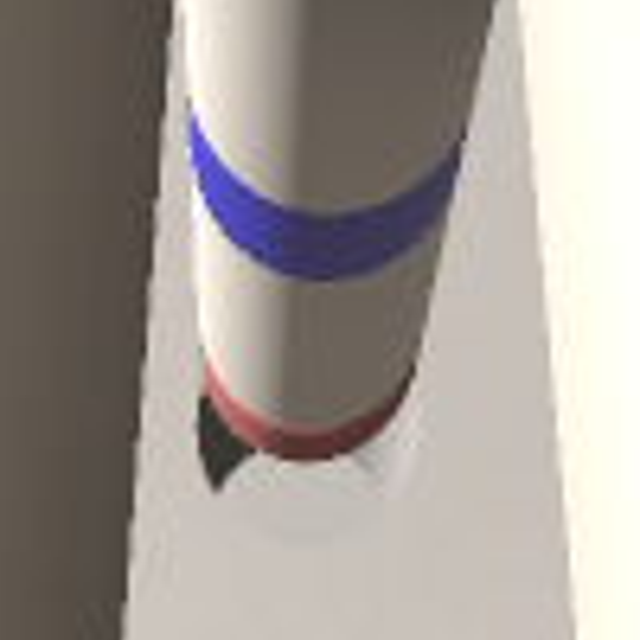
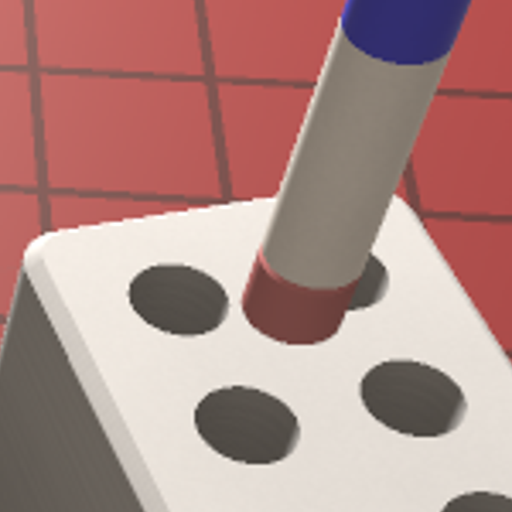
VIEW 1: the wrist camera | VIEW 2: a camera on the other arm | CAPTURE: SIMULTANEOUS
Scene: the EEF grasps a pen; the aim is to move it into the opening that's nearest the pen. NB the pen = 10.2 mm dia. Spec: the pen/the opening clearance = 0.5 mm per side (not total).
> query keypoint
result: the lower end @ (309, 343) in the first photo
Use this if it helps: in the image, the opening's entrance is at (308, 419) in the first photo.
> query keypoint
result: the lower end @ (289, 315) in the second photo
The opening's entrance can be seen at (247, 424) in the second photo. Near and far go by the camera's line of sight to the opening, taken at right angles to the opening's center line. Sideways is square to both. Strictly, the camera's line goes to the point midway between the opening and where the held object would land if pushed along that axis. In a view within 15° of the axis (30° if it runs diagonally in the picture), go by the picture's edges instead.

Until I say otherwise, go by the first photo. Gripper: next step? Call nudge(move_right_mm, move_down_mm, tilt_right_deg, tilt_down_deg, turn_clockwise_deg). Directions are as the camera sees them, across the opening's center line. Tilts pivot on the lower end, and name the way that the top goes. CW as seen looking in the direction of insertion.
nudge(0.2, 0.3, 0, 0, 0)
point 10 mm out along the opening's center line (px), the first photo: (311, 382)
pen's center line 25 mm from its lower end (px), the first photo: (319, 225)
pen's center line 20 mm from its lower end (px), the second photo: (339, 183)
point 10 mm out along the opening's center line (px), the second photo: (269, 366)
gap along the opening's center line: 18.1 mm
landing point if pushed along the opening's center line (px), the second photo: (248, 422)
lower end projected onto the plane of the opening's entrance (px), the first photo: (303, 413)
